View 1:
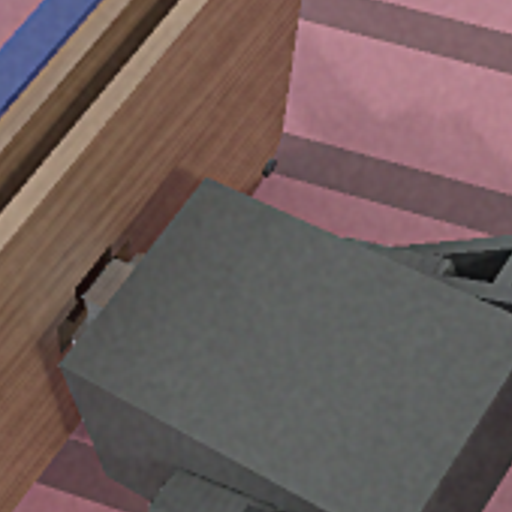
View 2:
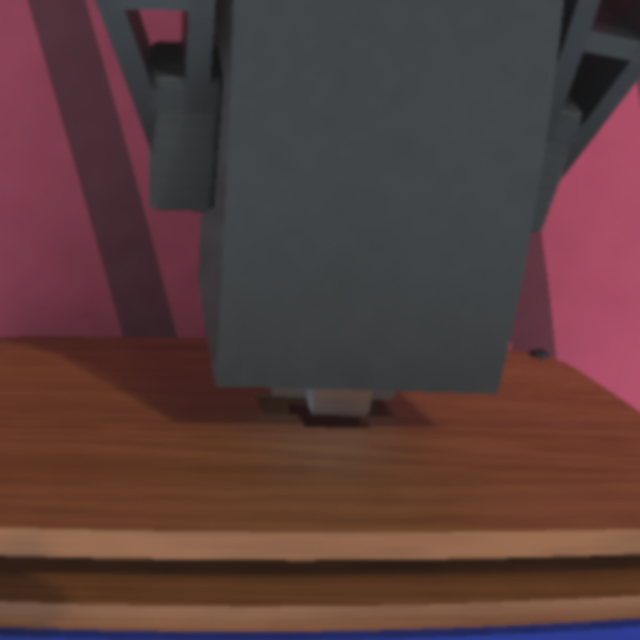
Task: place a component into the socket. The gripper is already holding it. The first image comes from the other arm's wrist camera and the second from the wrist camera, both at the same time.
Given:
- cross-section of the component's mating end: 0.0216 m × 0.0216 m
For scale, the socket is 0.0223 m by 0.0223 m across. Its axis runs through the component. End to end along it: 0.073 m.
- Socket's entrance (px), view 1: (95, 295)
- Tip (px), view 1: (108, 309)
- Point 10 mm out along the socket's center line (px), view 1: (140, 322)
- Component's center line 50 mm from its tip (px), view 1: (342, 429)
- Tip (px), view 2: (327, 385)
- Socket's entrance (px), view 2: (323, 404)
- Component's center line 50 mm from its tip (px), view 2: (358, 95)
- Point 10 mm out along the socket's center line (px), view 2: (328, 348)
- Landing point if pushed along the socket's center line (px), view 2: (326, 403)
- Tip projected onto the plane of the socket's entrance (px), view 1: (94, 300)

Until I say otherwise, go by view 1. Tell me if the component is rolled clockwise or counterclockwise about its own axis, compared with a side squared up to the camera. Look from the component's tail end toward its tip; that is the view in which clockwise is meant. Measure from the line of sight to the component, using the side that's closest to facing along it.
Clockwise

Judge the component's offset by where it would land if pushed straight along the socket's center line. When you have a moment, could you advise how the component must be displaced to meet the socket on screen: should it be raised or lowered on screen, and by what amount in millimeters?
Raised, 0.9 mm

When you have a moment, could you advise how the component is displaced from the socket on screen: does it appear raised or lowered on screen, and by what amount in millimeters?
Lowered, 0.9 mm

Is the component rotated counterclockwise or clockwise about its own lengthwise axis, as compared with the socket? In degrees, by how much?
0°

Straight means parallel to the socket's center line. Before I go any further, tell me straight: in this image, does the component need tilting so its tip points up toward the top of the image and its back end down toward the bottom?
Yes

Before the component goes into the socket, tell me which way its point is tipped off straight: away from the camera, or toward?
Away

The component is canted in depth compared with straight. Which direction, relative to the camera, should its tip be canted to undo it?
Toward the camera
